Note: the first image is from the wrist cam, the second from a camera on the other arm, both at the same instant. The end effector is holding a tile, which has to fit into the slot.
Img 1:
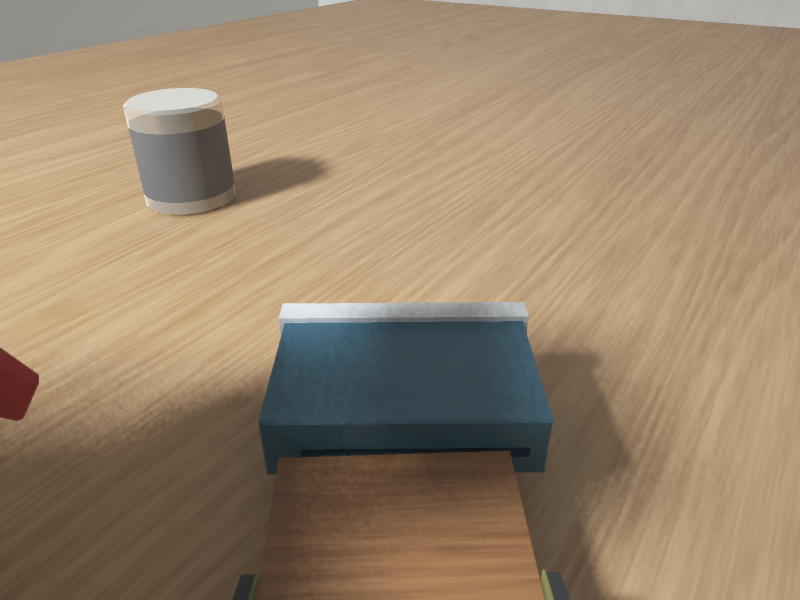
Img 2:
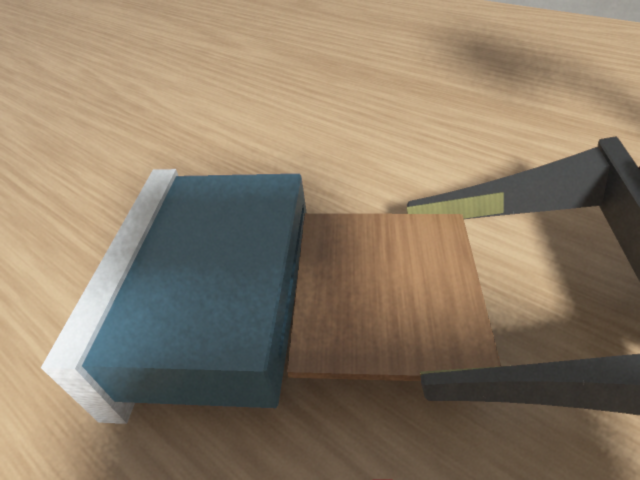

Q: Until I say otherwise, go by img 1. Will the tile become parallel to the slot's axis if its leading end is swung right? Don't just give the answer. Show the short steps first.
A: Leading end at (394, 457)
30 mm back along its center line: (398, 555)
If it were straight, that would be at (394, 551)
The difference has a component of 3.8 px right
At about 4.2 px/mm, that's 3.8 / 4.2 = 0.9 mm
Its tail end leans asin(0.9 / 30) = 2° that way, so its leading end points left
Answer: Yes

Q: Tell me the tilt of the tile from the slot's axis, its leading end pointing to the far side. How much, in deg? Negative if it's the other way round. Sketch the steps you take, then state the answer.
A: Leading end at (394, 457)
30 mm back along its center line: (398, 555)
If it were straight, that would be at (394, 551)
The difference has a component of 3.9 px to the far side
At about 2.65 px/mm, that's 3.9 / 2.65 = 1.5 mm
Its tail end leans asin(1.5 / 30) = 3° that way, so its leading end points to the near side
Answer: -3
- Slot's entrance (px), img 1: (415, 453)
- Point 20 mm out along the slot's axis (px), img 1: (417, 511)
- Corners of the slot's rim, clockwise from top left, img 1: (300, 449), (530, 447), (529, 457), (301, 458)
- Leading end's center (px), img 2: (297, 283)
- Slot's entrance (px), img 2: (293, 270)
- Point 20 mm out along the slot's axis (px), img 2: (353, 271)
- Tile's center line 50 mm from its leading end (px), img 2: (456, 285)
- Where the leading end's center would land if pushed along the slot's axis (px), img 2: (290, 283)
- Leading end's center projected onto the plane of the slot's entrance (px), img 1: (394, 451)
